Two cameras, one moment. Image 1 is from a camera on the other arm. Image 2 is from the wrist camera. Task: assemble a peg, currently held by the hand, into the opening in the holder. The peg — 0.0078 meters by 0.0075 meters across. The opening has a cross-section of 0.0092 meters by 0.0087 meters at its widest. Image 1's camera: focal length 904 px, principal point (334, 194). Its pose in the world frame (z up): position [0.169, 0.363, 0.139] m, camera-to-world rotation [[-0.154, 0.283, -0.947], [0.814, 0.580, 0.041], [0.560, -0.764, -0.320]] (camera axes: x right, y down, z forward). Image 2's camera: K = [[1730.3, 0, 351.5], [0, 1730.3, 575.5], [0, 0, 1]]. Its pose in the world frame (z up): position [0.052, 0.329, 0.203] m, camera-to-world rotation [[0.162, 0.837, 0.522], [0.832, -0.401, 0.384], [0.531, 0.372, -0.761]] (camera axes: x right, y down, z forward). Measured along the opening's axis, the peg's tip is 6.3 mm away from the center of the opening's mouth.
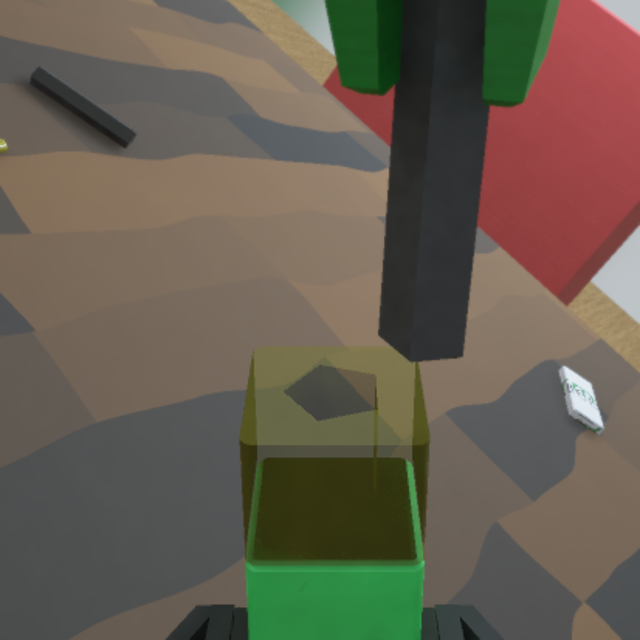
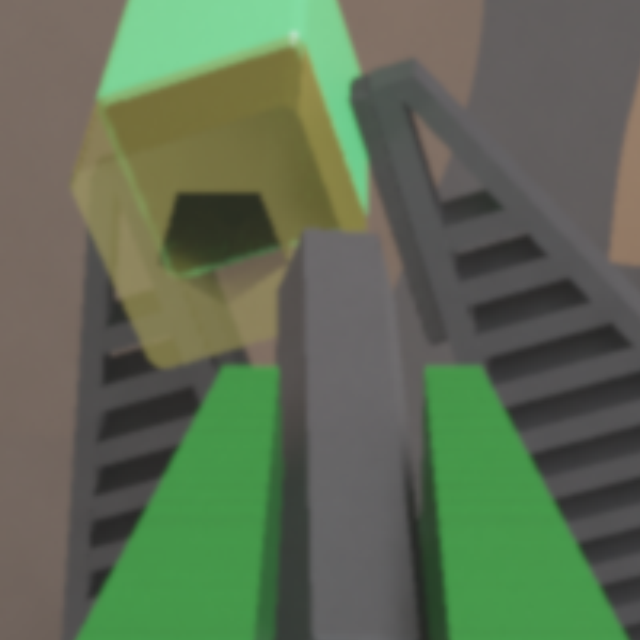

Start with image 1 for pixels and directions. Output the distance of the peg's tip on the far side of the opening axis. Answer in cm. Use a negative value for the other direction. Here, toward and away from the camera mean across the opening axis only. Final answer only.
-0.13
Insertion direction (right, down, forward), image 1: [0.00, 0.93, 0.37]

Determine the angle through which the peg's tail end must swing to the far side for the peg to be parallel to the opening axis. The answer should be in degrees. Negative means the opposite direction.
0
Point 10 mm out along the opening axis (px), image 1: (334, 296)
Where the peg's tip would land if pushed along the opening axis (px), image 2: (338, 232)
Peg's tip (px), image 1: (423, 342)
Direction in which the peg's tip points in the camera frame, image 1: [-0.04, 0.93, 0.37]
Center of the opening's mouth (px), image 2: (221, 243)
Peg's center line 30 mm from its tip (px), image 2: (350, 534)

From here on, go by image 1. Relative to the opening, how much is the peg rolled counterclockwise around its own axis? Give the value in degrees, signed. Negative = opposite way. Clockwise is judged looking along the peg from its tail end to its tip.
-5
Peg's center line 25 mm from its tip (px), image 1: (448, 68)
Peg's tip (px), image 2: (336, 275)
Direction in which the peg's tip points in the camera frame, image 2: [-0.03, -0.59, 0.81]

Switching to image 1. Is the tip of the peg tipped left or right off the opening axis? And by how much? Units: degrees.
Left, 2°
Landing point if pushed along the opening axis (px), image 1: (421, 402)
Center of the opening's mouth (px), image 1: (334, 391)
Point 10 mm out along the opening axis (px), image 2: (210, 313)
